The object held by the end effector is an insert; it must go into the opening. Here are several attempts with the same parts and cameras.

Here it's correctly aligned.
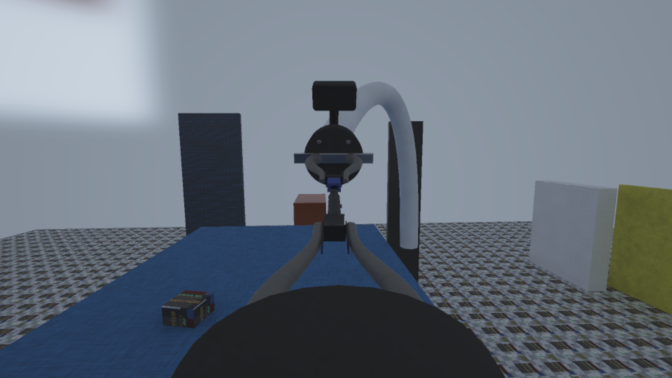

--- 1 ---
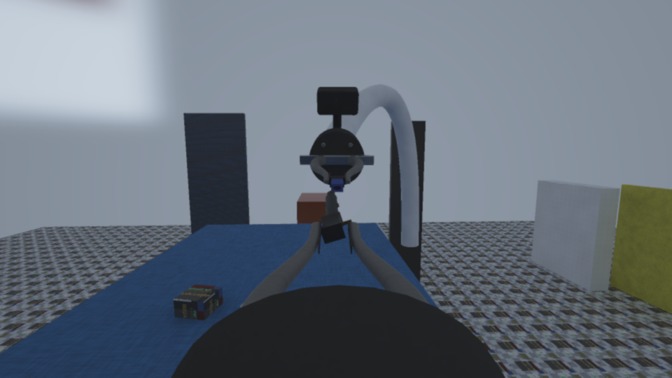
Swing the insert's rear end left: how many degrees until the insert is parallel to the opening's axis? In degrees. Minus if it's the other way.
1.7

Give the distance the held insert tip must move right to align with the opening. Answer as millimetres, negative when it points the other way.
5

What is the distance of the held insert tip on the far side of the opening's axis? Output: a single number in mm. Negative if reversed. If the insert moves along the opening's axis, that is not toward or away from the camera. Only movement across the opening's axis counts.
-6

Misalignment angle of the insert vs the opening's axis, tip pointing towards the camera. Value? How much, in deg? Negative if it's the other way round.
-1.2

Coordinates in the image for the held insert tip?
(330, 192)

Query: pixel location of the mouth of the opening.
(337, 188)

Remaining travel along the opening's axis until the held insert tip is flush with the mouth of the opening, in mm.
Can't tell exactly from this far: roughly 10 to 37 mm. A closer look would settle it.

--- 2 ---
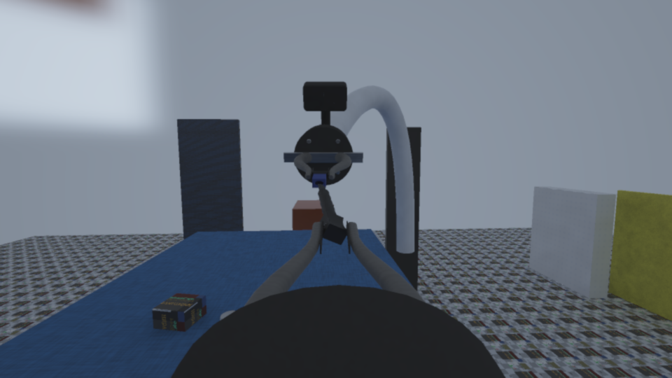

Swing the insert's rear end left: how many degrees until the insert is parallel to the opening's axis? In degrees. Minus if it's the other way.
7.7

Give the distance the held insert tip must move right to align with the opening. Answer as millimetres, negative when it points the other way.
-2

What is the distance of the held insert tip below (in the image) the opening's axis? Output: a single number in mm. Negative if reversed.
0

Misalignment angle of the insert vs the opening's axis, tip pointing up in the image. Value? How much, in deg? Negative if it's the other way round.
4.7

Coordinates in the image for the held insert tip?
(321, 186)

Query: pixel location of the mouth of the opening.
(319, 183)

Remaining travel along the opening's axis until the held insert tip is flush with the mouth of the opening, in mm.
Can't tell exactly when looking along the axis: roughly 0 to 15 mm. A look from the side would settle it.
